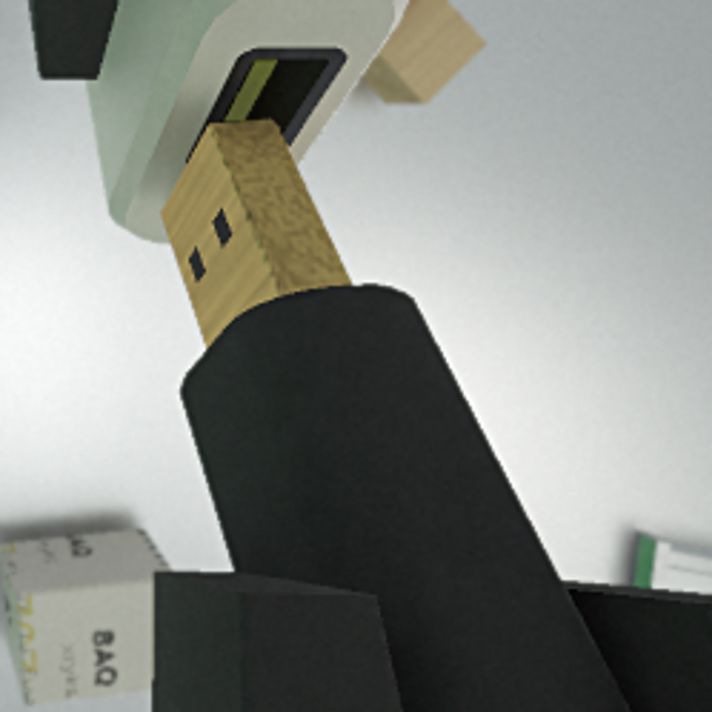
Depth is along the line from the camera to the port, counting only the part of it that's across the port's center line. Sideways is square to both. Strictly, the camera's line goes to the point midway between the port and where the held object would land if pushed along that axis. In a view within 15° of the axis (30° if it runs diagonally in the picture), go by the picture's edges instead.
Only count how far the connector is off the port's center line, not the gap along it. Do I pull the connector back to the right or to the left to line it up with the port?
right
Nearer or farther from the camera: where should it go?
nearer
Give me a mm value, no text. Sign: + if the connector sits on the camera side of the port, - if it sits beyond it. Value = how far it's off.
-2
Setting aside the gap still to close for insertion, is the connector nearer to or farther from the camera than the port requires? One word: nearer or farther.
farther
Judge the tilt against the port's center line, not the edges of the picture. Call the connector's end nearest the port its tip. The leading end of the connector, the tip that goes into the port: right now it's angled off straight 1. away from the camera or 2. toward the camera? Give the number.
2
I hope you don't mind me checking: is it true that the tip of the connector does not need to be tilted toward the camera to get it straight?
Yes
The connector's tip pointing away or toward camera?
toward
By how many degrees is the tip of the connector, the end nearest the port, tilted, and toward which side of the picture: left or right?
5° to the left
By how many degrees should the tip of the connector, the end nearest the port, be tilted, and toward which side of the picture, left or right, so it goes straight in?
5° to the right
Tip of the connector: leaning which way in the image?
Left
